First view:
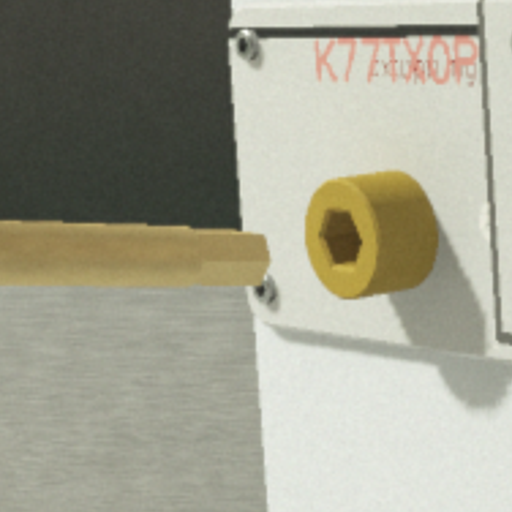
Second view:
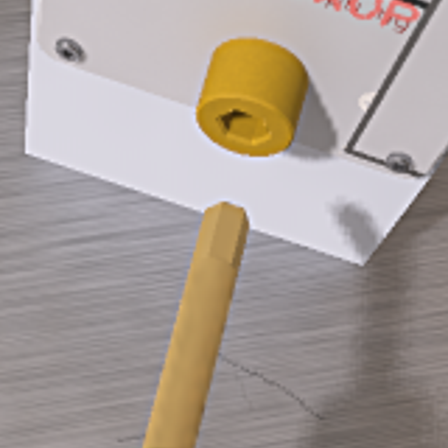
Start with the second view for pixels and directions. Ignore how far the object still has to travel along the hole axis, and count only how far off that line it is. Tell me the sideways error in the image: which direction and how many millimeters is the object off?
Right, 1 mm
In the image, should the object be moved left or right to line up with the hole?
Left
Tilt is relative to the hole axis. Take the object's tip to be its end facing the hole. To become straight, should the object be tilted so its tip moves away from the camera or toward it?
It should be tilted so its tip moves toward the camera.
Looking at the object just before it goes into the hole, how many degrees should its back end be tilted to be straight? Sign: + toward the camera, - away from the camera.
-9°
